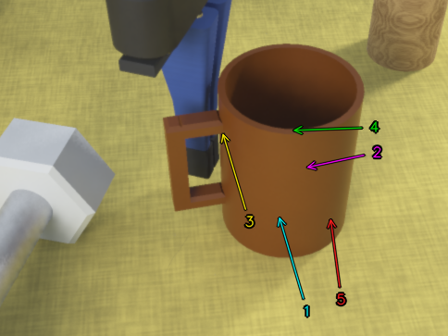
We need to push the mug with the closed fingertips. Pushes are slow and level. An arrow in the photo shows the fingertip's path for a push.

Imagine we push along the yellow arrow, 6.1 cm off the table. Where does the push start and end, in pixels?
From (245, 209) to (223, 134)

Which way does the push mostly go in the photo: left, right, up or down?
up

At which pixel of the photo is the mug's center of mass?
(275, 162)

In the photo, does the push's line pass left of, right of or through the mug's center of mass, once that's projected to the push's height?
Left of it

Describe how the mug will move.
It slides, and turns clockwise by about 30° (seen from above).
